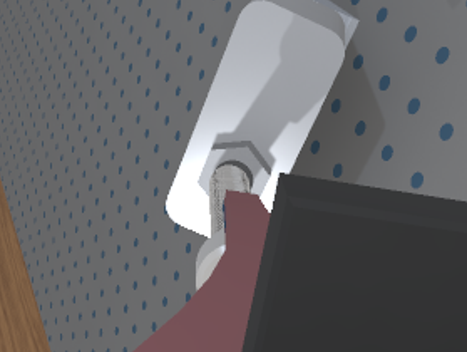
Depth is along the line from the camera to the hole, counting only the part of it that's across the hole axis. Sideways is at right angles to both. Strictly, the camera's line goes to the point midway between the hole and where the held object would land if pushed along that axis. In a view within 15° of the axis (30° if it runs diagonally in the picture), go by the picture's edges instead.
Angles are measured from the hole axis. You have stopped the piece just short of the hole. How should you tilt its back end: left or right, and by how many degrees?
Left, 9.3°

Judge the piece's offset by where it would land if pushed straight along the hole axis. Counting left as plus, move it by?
-1 mm
